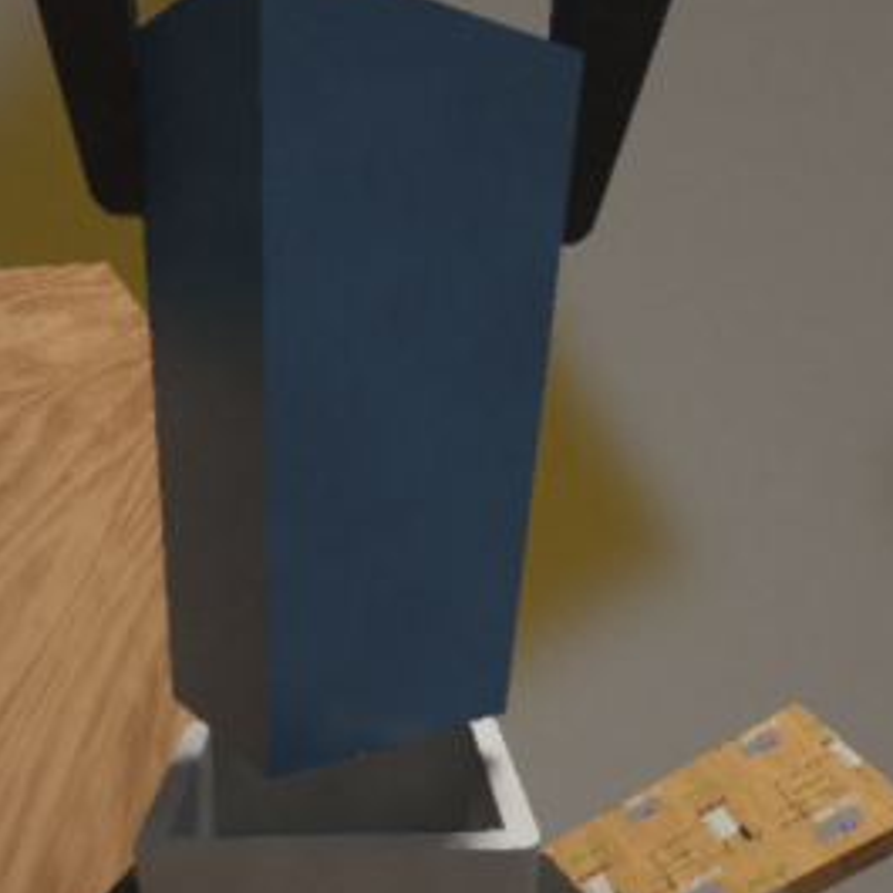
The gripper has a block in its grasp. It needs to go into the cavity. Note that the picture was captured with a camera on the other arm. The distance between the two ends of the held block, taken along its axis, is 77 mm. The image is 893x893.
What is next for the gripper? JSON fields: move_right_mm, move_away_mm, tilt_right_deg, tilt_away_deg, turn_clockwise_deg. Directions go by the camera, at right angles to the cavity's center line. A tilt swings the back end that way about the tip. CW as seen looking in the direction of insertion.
{"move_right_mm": -0.2, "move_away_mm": -7.9, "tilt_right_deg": -3, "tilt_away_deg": 1, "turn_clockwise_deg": 34}

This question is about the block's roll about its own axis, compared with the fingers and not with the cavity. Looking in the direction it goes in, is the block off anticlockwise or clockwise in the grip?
anticlockwise

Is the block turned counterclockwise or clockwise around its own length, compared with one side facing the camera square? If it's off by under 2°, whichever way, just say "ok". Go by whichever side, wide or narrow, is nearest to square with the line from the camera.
Counterclockwise

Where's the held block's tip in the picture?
(338, 706)

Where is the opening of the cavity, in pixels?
(339, 774)

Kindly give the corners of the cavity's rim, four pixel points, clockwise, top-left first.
(209, 730), (472, 725), (506, 831), (166, 838)

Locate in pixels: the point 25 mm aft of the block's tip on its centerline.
(343, 532)

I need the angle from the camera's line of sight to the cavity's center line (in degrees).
62.3

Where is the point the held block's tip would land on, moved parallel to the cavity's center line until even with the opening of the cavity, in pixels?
(340, 749)

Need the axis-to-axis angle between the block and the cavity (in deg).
3.2
